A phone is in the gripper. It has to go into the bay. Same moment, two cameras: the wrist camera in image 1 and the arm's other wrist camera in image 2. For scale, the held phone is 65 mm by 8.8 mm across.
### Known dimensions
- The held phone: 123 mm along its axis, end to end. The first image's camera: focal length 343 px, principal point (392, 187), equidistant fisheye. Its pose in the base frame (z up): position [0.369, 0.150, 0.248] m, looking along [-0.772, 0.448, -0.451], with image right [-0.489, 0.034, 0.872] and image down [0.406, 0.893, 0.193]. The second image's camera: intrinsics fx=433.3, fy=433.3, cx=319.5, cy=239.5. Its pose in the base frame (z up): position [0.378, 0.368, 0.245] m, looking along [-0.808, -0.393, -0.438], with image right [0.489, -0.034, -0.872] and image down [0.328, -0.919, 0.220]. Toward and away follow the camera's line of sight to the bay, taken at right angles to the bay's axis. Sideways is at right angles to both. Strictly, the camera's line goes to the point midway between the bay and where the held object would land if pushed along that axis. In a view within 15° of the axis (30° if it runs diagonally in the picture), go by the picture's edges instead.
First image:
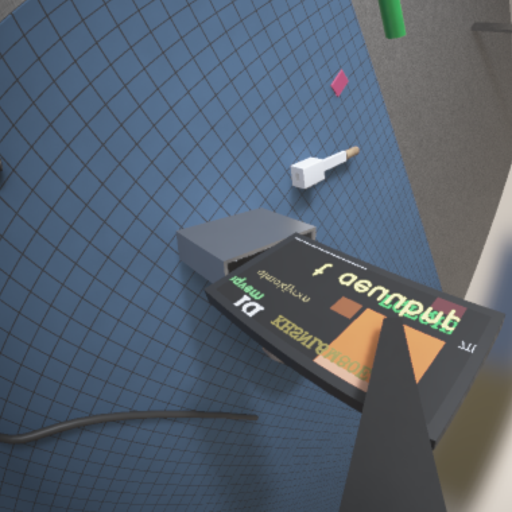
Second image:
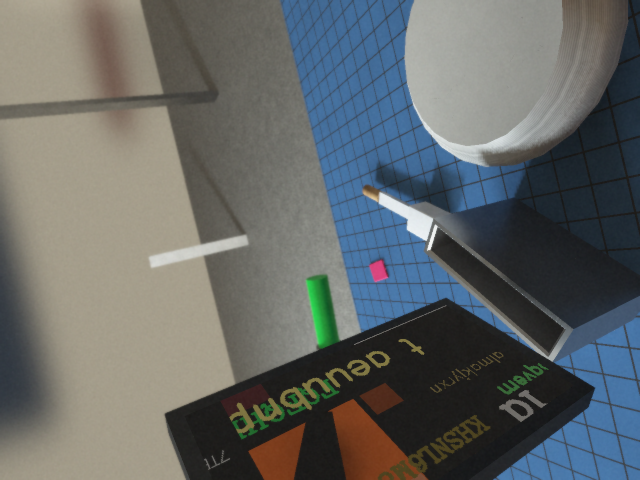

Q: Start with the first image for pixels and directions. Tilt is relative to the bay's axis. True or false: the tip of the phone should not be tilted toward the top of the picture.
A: True

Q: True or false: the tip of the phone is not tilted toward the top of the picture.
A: False

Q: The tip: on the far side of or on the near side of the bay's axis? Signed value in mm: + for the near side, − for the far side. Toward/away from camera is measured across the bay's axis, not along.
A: 24

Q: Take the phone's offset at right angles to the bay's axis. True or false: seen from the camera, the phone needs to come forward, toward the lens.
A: False

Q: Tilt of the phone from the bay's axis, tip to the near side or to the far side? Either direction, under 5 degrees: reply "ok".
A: ok

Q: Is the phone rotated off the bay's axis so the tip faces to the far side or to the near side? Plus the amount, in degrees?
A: 1 degree to the far side

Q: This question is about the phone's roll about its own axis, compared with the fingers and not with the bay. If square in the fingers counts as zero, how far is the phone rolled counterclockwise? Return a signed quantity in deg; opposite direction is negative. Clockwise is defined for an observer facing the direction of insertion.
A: 0

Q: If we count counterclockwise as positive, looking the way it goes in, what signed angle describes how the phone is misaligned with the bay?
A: 13°
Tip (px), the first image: (254, 264)
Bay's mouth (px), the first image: (275, 257)
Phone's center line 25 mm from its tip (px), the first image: (285, 283)
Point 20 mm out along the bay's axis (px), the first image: (298, 267)
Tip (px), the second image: (507, 344)
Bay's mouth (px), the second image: (485, 283)
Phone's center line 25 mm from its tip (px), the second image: (464, 368)
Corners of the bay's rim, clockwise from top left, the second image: (435, 227), (562, 329), (547, 353), (428, 250)
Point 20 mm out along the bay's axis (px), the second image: (451, 296)
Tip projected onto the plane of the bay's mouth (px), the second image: (525, 336)
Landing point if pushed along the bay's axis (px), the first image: (242, 258)

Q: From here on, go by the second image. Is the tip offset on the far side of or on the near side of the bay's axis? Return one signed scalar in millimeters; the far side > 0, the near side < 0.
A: -6

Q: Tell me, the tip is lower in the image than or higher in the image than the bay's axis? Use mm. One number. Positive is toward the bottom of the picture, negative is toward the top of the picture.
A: 25
